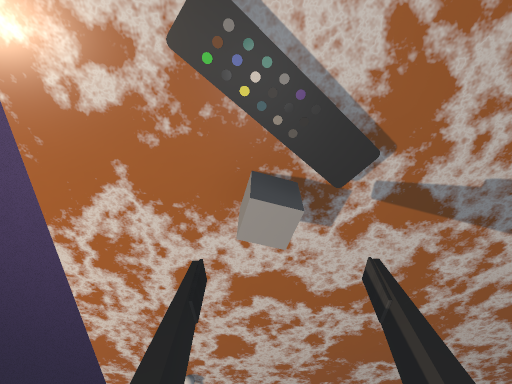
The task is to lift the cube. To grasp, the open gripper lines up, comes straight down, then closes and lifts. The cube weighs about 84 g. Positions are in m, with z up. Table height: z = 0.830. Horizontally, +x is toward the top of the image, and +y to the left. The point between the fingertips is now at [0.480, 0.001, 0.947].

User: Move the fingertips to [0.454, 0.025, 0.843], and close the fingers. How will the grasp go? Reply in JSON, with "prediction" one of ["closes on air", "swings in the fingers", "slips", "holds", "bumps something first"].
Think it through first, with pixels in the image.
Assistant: Open fingertips: [203, 199] and [292, 197]
Their height above the table: 0.013 m
Way in: a finger hits the cube at [299, 211].
Answer: {"prediction": "bumps something first"}
